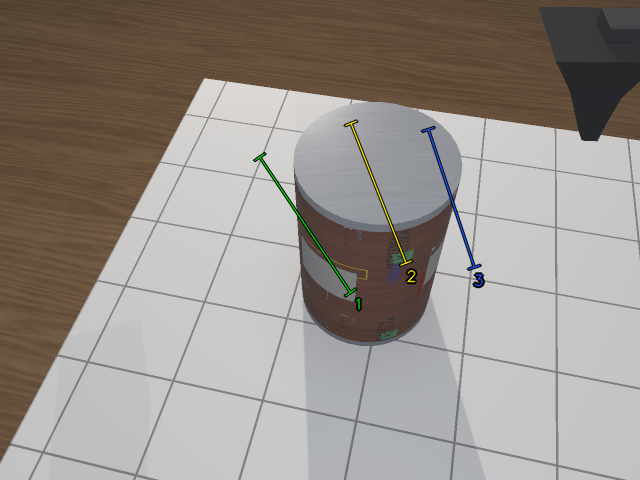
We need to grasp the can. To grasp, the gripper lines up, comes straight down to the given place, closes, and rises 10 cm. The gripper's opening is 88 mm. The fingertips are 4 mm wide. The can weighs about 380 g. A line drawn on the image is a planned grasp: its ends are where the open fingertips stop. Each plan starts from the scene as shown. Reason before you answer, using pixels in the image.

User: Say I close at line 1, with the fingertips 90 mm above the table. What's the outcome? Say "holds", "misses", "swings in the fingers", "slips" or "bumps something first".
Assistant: Open fingertips: (259, 157) and (350, 292)
Way in: clear.
The fingers overlap it by 20 mm from their tips.
They meet a corner or a slope.
That's too steep for friction to hold.
Answer: slips

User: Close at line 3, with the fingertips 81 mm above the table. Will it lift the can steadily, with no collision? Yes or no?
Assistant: Open fingertips: (428, 129) and (474, 267)
Way in: clear.
The fingers overlap it by 29 mm from their tips.
They meet a corner or a slope.
That's too steep for friction to hold.
Answer: No
